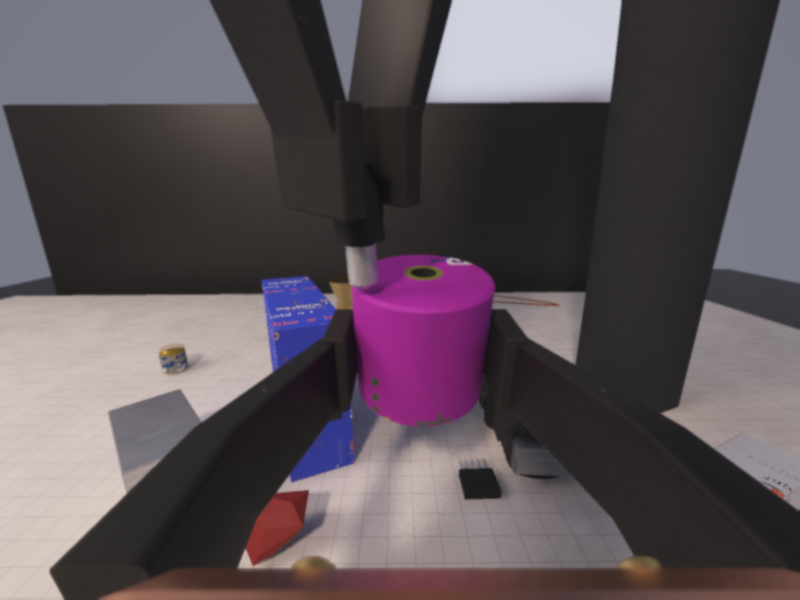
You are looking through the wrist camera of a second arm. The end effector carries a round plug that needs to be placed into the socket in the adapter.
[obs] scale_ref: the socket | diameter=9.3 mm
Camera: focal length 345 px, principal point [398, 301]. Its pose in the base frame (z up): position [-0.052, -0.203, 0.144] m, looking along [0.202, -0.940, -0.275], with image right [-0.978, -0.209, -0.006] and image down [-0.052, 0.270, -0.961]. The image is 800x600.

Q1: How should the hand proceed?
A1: Tilt the round plug's rear end 2° to the right and 5° toward the viewer, pivoting on its tip. Move the round plug 19.4 mm to the right and 17.4 mm away from the viewer. Then guide it straight in.
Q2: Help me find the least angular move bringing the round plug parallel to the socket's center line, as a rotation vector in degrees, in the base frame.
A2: [-5, -3, 0]
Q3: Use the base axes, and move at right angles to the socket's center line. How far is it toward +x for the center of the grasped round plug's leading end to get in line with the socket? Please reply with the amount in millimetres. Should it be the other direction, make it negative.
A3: -15.2
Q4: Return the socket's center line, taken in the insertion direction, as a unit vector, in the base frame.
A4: [0.04, -0.18, -0.98]
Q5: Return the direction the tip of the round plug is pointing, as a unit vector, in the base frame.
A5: [-0.02, -0.09, -1.00]
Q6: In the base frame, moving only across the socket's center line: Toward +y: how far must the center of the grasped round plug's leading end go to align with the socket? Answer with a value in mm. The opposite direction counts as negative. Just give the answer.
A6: -20.9
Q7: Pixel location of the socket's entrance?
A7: [423, 272]
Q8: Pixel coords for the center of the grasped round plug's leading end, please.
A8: [364, 285]
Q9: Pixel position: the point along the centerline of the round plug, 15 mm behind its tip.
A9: [360, 236]
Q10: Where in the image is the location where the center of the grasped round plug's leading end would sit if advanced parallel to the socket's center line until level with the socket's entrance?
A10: [364, 293]
